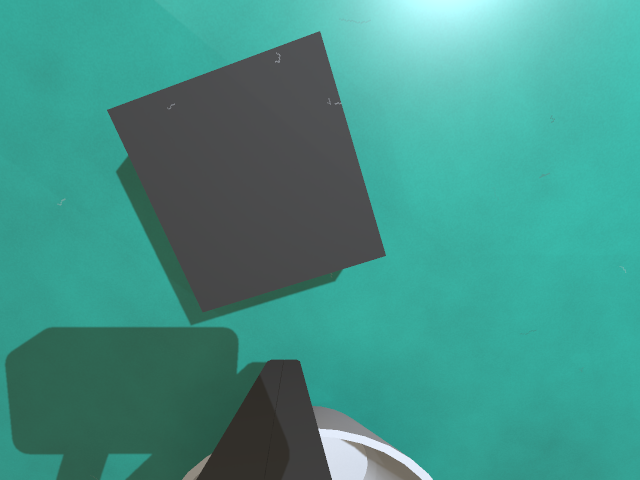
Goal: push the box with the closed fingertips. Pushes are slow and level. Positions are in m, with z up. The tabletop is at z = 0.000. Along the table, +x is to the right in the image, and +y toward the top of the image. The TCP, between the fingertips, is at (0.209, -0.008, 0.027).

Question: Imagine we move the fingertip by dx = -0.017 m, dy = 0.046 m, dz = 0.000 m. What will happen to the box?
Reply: It slides, and turns clockwise by about 15° (seen from above).

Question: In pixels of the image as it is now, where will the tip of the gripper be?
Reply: (231, 251)
